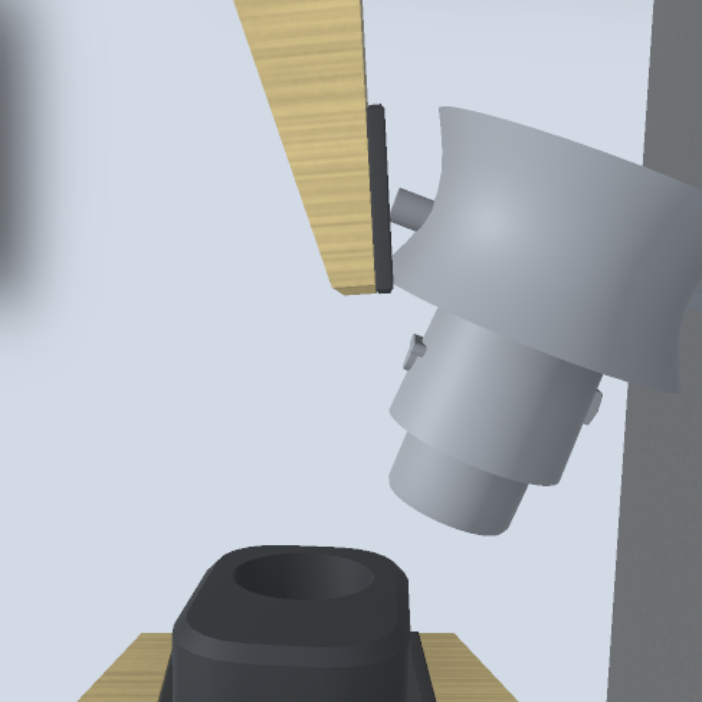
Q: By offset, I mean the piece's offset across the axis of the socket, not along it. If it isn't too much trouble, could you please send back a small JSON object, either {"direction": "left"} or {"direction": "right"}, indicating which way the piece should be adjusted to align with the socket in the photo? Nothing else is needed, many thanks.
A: {"direction": "left"}
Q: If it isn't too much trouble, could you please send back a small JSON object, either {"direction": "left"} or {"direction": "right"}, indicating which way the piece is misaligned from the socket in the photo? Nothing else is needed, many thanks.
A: {"direction": "right"}
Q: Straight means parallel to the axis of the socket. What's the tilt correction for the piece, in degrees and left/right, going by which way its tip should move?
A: 20° right
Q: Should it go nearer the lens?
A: No
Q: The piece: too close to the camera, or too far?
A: Too close
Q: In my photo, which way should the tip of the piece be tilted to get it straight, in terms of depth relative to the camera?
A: Toward the camera
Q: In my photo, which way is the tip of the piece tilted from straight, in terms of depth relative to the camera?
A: Away from the camera
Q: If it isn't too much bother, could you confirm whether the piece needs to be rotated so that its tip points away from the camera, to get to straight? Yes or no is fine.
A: No
